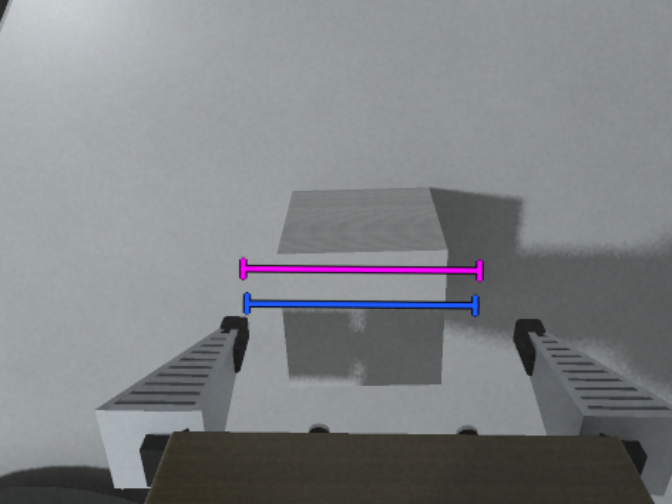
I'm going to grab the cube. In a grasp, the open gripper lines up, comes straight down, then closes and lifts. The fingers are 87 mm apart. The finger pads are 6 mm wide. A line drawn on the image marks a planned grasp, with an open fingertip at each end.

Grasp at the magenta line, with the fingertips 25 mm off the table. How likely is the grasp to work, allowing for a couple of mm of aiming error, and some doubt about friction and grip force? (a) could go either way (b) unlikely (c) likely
c
